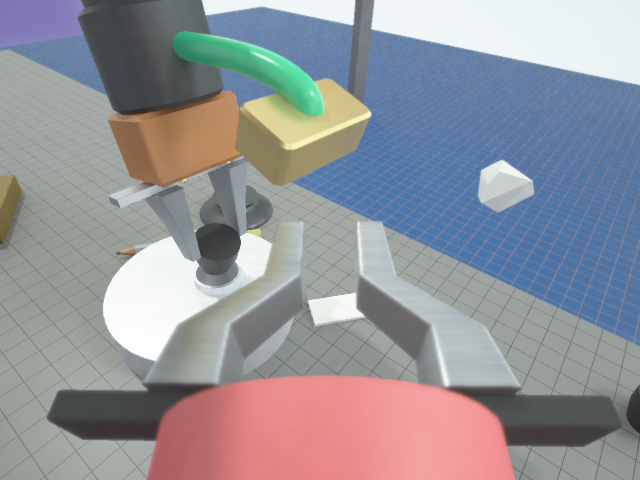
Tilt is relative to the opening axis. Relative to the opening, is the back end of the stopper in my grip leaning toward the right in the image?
Yes

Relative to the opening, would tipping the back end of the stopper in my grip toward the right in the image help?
No

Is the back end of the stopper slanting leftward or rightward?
It slants rightward.

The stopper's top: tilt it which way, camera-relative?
Away from the camera.

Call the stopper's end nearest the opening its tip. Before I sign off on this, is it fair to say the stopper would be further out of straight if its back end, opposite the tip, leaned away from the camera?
No

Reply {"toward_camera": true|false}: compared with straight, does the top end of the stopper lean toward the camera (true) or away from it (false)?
{"toward_camera": true}
